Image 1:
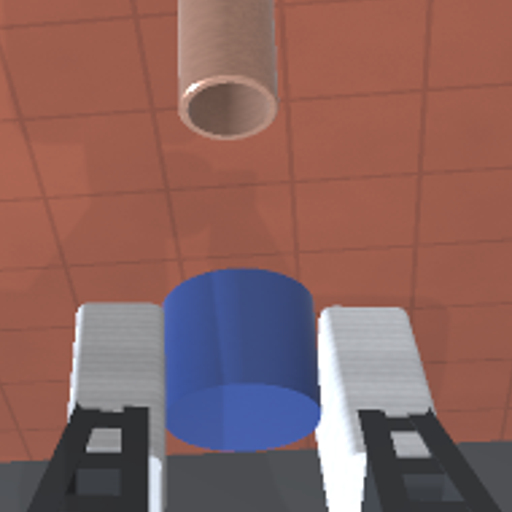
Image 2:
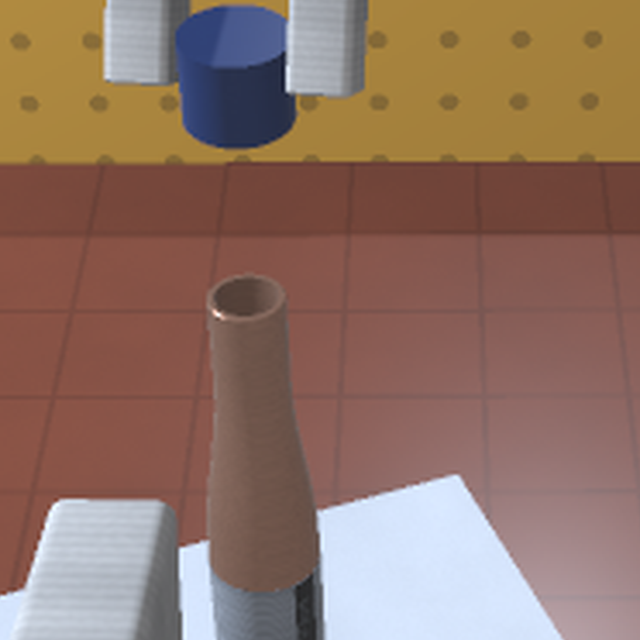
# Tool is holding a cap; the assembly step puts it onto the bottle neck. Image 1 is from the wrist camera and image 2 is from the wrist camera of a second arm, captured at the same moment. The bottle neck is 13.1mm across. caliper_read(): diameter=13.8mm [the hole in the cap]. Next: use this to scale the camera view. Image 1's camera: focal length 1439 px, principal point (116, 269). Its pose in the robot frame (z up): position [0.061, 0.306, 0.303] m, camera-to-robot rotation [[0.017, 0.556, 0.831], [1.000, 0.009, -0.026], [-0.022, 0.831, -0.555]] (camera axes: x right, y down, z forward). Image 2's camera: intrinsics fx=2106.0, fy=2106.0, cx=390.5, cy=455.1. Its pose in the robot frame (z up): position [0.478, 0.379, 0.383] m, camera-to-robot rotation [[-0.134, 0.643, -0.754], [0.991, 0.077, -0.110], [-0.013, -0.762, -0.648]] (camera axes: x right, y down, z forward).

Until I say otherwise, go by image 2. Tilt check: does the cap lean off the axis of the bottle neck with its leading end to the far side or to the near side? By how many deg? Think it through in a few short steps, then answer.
If it were straight, the cap would be seen about 59° from end-on
It's seen about 56° from end-on
Its tail end leans 59 - 56 = 3° to the near side, so its leading end points to the far side
Answer: 3 degrees to the far side
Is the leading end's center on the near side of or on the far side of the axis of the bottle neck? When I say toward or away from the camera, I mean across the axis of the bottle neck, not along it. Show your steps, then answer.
Image 2: leading end at (239, 117), bottle neck at (246, 296)
Image 1: leading end at (237, 305), bottle neck at (228, 109)
Let g be the gap along the axis, d the offset away from image 2's camera, and s the offset to the right in image 2
s ≈ 0.9 mm
In image 2 it looks 27.4 mm out along the axis: 0.81 g + 0.59 d = 27.4
In image 1 it looks 22.8 mm out along the axis: 0.77 g - 0.64 d - 0.1 s = 22.8
Solving: g = 31.9 mm, d = 2.6 mm
Answer: Far side
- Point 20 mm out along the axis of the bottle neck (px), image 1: (231, 234)
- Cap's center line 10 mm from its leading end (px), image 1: (241, 382)
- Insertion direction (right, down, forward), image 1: [0.02, -0.83, 0.56]
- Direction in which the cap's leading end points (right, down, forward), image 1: [0.01, -0.86, 0.52]
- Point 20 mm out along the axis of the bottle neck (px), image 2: (239, 192)
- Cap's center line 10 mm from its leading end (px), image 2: (236, 62)
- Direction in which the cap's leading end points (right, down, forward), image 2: [0.01, 0.73, 0.68]
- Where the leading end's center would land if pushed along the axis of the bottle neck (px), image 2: (251, 287)
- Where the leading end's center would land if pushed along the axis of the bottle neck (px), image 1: (231, 96)
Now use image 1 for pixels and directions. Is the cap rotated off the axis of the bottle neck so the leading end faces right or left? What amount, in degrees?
1 degree left
